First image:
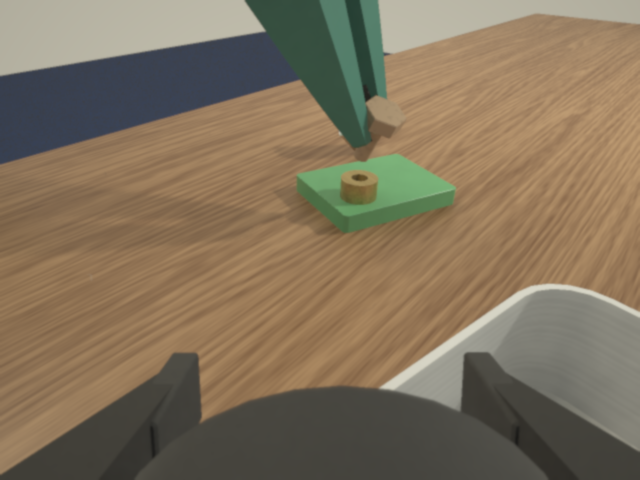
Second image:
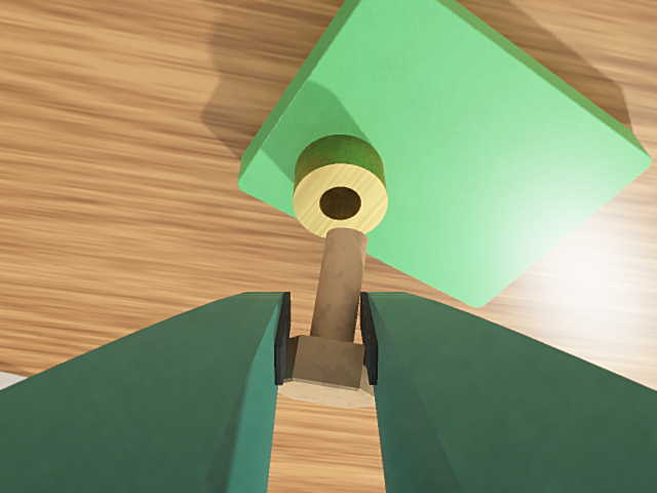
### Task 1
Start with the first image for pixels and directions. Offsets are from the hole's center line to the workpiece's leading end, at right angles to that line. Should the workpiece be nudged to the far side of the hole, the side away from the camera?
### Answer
No
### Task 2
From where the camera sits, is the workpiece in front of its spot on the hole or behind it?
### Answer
behind
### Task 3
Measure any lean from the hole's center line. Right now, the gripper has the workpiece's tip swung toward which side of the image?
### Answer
Left
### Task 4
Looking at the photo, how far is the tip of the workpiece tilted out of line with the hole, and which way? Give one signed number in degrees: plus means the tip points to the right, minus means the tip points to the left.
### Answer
-20°
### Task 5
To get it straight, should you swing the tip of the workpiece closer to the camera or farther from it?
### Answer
closer
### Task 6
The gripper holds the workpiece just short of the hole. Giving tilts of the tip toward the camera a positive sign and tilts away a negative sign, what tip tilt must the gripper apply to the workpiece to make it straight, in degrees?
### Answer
+19°
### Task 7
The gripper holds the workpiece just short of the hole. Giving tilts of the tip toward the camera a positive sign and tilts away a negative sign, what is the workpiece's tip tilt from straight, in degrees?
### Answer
-19°
